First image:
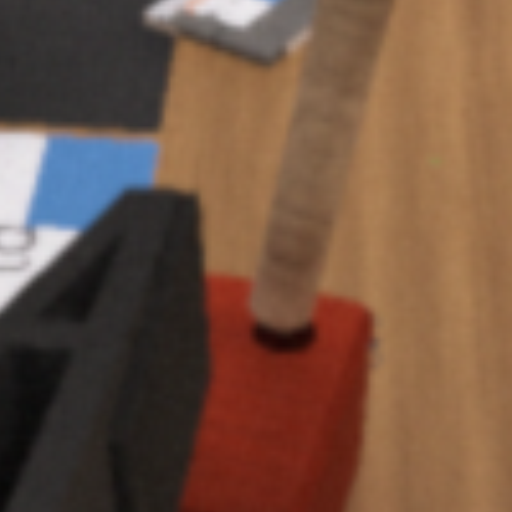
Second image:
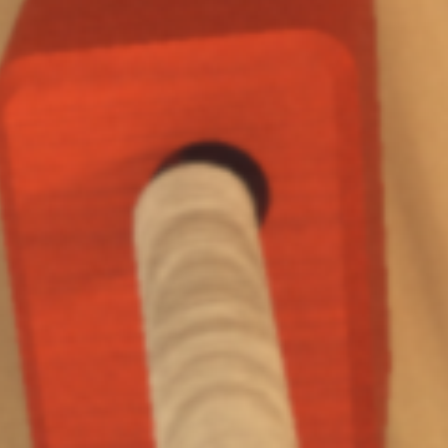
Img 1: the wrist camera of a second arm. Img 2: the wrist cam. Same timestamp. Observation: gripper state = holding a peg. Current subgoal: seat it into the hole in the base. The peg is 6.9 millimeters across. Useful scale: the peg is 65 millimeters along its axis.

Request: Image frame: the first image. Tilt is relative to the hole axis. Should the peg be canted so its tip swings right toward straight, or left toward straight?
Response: Right
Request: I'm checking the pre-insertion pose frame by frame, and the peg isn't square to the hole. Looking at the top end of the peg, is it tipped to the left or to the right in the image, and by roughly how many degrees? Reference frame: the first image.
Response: To the right, about 8°
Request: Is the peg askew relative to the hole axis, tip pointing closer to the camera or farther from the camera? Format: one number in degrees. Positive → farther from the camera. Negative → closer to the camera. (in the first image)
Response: 4
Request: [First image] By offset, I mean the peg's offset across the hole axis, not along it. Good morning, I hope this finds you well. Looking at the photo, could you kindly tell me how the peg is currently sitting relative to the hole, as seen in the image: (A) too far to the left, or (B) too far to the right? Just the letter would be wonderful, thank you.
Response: A
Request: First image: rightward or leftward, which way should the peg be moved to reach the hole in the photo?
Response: rightward
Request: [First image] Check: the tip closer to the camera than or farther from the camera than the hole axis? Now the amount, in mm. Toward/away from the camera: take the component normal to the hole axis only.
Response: 0 mm
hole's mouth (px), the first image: [284, 332]
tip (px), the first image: [280, 310]
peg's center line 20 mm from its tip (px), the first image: [314, 168]
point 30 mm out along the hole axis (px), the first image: [296, 97]
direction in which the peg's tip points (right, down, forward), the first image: [-0.23, 0.69, 0.69]
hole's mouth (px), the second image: [208, 198]
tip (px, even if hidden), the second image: [192, 215]
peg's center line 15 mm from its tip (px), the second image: [210, 338]
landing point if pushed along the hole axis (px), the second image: [196, 195]
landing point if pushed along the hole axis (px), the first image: [279, 329]
